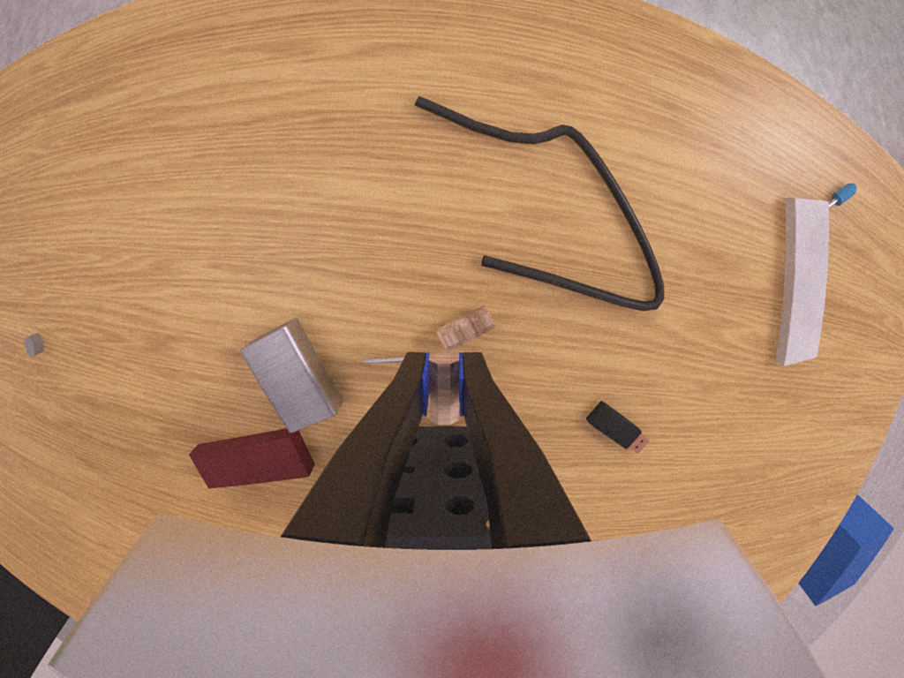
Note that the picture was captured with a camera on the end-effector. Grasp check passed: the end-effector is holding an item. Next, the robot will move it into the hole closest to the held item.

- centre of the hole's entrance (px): x=457, y=469
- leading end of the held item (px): x=444, y=417
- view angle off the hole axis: 53.1 degrees
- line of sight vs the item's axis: 60.6 degrees
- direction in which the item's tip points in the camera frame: [0.00, 0.95, 0.31]
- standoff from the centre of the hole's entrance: 29 mm
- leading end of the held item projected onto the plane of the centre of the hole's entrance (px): x=445, y=468
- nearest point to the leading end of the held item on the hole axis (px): x=458, y=418
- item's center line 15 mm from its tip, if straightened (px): x=444, y=387
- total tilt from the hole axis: 0.0 degrees
